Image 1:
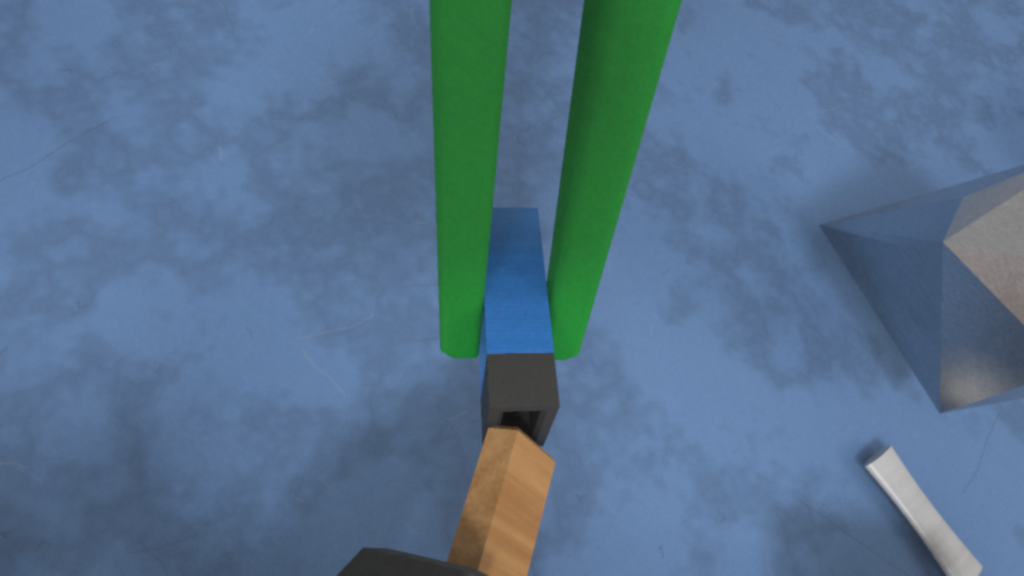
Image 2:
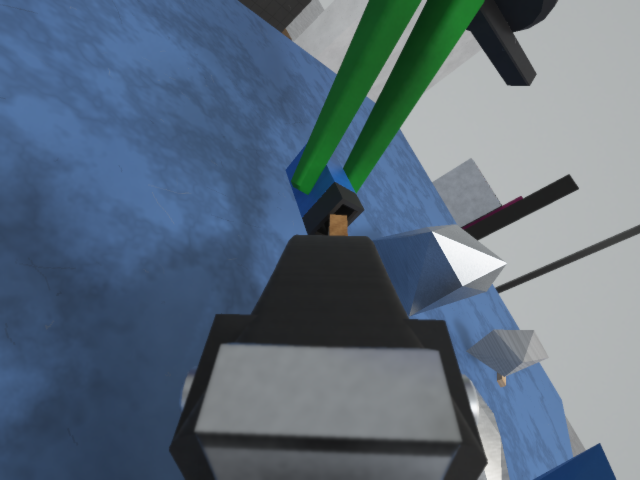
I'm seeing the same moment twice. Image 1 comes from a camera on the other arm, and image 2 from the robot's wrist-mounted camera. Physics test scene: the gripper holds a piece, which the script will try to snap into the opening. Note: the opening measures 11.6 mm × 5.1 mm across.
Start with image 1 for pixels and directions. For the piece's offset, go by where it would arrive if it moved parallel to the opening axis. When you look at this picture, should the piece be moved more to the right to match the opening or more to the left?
left
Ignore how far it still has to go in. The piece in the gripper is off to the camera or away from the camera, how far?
Away from the camera, 1.4 mm.
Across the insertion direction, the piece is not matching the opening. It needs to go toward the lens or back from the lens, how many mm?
Toward the lens, 1.4 mm.
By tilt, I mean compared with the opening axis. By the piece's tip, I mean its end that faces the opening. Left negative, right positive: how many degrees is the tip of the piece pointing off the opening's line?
20°
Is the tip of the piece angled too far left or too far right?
Too far right
